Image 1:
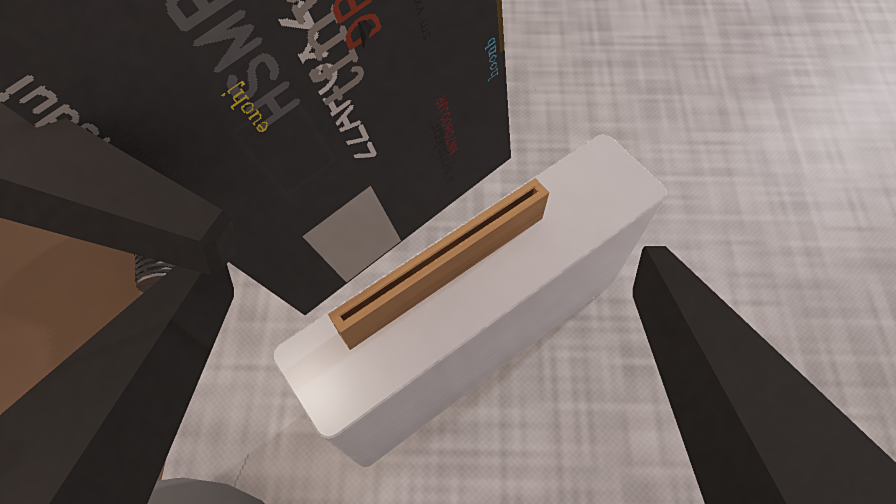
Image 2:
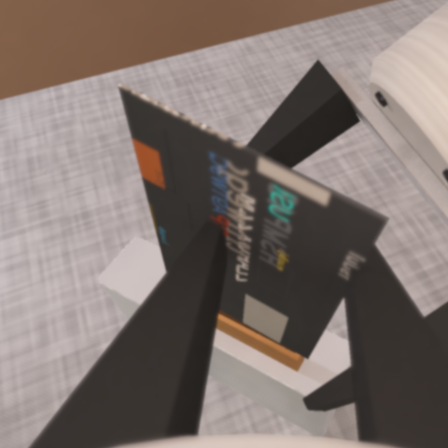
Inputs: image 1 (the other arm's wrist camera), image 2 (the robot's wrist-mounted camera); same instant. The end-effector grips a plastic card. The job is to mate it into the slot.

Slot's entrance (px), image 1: [444, 250]
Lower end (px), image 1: [409, 233]
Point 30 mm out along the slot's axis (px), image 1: [440, 174]
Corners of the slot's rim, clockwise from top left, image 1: [343, 313], [531, 189], [534, 193], [347, 317]
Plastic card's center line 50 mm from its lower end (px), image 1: [332, 78]
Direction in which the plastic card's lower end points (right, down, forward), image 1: [0.13, 0.35, 0.93]
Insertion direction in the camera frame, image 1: [0.01, 0.44, 0.90]
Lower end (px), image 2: [237, 318]
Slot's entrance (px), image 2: [229, 316]
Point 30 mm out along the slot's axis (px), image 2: [217, 275]
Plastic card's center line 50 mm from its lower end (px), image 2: [241, 247]
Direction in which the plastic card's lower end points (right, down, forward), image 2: [-0.14, 0.50, 0.85]
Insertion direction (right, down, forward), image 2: [0.00, 0.57, 0.82]
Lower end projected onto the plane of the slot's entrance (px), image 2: [240, 331]
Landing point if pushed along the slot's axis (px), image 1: [413, 256]
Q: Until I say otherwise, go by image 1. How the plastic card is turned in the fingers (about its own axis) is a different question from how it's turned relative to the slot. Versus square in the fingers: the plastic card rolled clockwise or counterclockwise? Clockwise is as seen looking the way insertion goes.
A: Clockwise
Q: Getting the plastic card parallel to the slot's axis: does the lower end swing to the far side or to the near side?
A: Near side
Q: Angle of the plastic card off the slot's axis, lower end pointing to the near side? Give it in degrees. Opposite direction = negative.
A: -5
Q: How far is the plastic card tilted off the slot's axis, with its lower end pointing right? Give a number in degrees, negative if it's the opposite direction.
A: +7
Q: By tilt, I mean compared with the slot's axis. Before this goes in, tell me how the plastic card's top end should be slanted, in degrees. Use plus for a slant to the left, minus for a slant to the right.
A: -7°
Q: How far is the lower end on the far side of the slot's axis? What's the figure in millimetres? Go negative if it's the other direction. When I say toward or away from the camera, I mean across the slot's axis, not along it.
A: -0.9
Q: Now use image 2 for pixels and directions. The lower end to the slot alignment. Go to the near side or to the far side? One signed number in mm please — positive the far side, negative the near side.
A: +6.7
